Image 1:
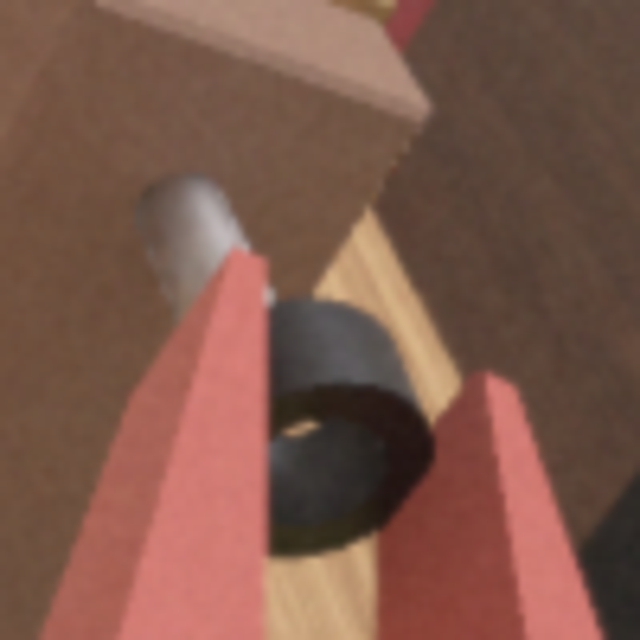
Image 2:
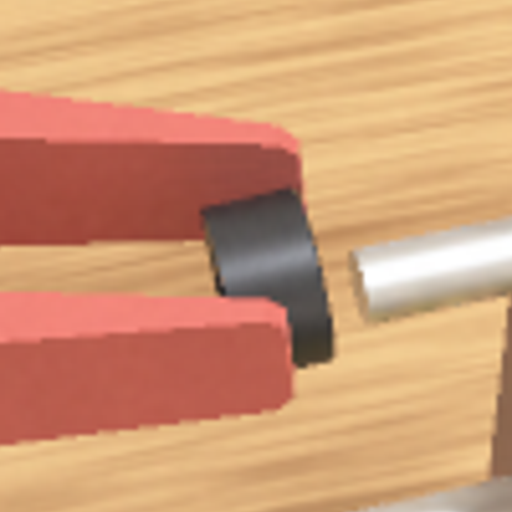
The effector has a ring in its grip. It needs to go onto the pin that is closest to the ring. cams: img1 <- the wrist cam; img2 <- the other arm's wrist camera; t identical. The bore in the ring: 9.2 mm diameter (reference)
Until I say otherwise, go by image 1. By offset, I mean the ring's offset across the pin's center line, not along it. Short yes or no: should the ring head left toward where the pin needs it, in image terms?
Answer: Yes
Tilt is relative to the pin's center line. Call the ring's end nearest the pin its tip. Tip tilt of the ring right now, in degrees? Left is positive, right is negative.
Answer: -4°
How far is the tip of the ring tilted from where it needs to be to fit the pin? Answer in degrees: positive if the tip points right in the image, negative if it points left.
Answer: +4°
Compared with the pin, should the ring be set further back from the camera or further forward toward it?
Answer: Further back
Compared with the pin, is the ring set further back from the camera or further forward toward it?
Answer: Further forward
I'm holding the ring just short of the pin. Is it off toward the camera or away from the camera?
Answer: It's off toward the camera.
